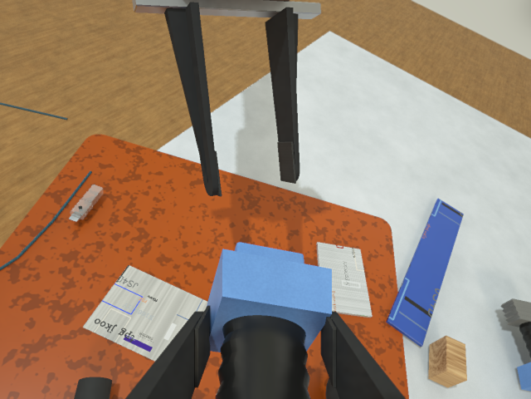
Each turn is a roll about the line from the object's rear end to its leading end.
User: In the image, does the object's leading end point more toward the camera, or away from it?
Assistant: away

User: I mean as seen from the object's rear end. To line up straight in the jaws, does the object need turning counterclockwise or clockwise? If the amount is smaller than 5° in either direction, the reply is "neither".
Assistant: counterclockwise
